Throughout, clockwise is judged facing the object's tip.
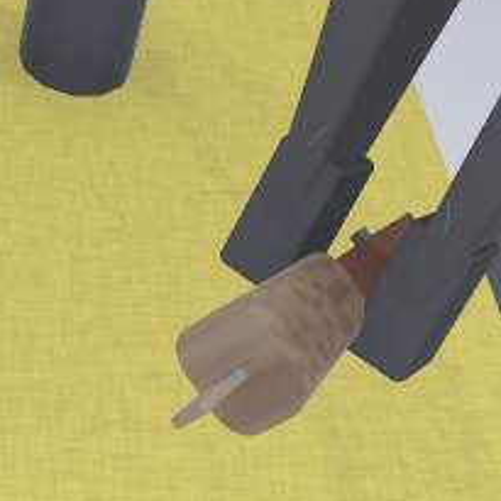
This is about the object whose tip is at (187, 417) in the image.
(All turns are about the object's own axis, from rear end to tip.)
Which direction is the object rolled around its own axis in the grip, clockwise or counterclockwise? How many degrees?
clockwise, 27 deg
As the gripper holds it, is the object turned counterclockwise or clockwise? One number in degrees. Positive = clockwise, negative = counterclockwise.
+27
